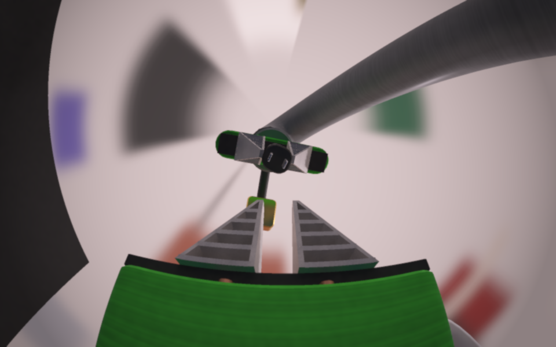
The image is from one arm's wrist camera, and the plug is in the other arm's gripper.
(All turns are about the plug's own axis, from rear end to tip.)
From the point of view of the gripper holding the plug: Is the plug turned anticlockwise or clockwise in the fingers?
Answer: anticlockwise

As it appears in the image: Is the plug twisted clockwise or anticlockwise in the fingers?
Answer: clockwise
